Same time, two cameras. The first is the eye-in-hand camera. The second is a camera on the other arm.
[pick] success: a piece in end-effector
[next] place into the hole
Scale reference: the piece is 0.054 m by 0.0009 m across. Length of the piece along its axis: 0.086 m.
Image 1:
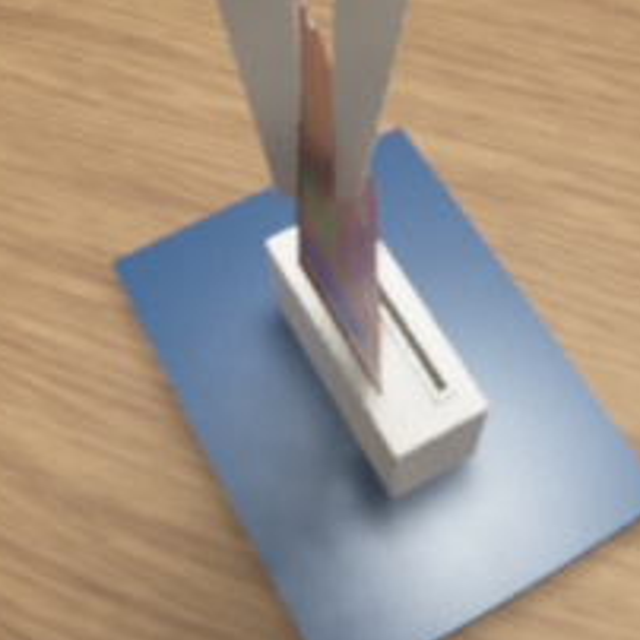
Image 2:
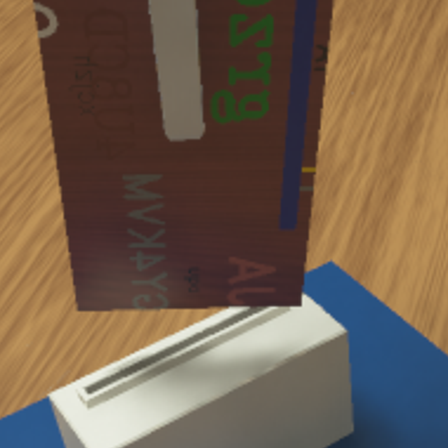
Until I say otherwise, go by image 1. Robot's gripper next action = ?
Swing the piece's top 9° right and 8° away from the camera, pivoting on its lower end. Twist it 29° counterclockwise, as seen from its top. Move the piece 3 mm right and 3 mm away from the camera. Then guide it straight in.

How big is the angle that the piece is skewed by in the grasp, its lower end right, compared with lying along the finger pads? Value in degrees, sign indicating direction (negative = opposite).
11
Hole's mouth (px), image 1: (388, 304)
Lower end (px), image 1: (378, 290)
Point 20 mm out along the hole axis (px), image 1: (389, 266)
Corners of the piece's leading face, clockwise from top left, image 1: (373, 197), (376, 197), (382, 390), (379, 390)
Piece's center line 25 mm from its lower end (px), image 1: (361, 252)
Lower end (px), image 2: (190, 307)
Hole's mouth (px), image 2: (186, 342)
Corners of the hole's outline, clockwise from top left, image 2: (83, 387), (275, 294), (281, 300), (88, 394)
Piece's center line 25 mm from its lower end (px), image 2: (189, 233)
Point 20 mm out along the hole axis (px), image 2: (174, 280)
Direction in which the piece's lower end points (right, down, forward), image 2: [-0.07, 0.65, 0.76]
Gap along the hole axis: 13 mm
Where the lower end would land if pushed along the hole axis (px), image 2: (198, 347)
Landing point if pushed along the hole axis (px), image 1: (378, 314)

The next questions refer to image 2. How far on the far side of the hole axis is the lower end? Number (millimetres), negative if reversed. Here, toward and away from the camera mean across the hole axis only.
-3

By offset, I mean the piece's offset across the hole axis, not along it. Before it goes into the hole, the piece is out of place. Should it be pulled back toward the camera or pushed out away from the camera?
Pushed out

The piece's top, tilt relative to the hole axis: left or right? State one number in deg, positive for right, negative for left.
6
